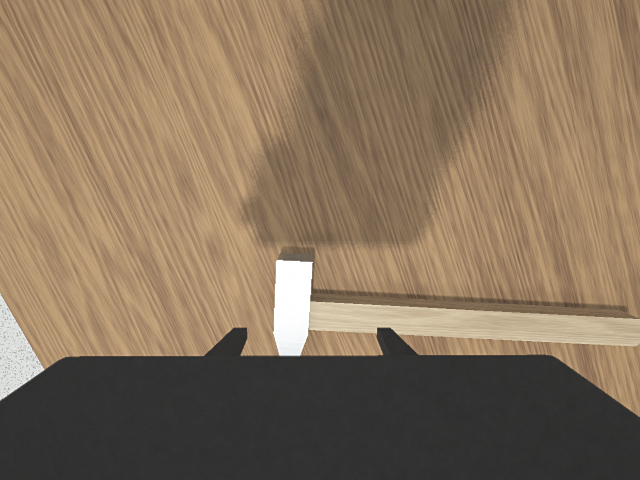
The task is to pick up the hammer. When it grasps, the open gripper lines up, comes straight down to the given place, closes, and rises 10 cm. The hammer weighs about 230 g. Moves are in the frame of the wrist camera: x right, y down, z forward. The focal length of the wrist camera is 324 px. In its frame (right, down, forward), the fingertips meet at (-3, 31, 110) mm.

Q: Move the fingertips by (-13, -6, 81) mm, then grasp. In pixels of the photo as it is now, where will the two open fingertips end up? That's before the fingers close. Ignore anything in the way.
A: (256, 282) and (331, 282)

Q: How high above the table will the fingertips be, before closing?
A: 15 mm

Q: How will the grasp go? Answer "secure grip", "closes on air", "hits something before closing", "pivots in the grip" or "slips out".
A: secure grip

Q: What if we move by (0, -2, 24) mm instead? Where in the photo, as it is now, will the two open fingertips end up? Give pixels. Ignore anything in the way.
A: (260, 311) and (366, 310)
